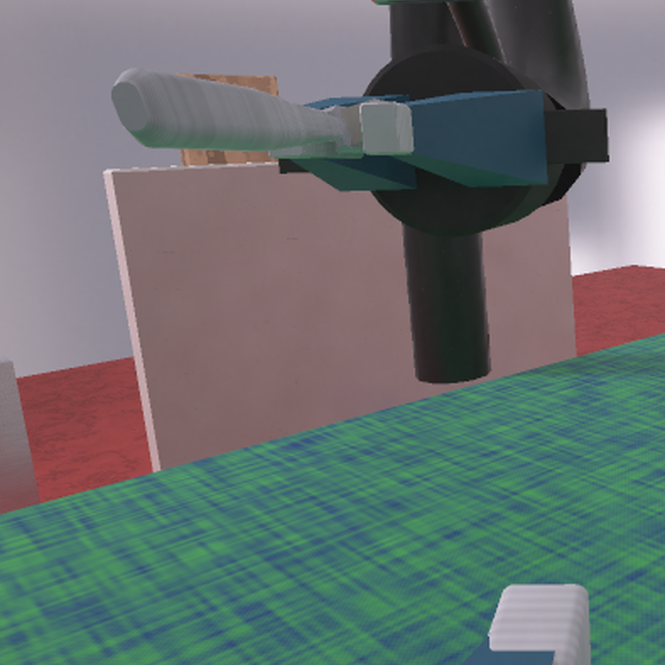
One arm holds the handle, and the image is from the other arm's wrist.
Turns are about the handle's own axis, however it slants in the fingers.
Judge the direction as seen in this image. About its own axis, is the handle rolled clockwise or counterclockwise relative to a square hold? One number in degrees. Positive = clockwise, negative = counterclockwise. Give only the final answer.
-15
